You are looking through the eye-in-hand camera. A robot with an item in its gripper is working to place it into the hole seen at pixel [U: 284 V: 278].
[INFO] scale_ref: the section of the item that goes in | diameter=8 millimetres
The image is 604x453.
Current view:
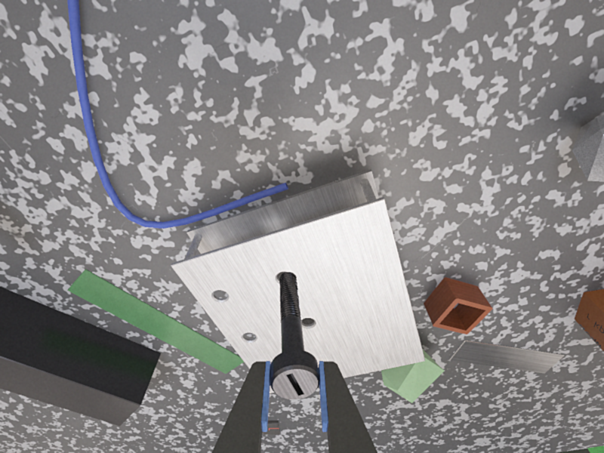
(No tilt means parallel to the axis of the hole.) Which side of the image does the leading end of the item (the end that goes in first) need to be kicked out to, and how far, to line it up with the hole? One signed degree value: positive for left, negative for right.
-3°
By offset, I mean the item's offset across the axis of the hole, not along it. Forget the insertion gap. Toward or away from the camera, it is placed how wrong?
Too much toward the camera
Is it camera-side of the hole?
Yes.
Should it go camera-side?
No.
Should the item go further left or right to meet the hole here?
left
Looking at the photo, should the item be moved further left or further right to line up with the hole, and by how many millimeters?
Further left, 2 mm
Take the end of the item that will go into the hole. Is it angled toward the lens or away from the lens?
Away from the lens
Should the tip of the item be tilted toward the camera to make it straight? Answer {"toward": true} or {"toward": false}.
{"toward": true}
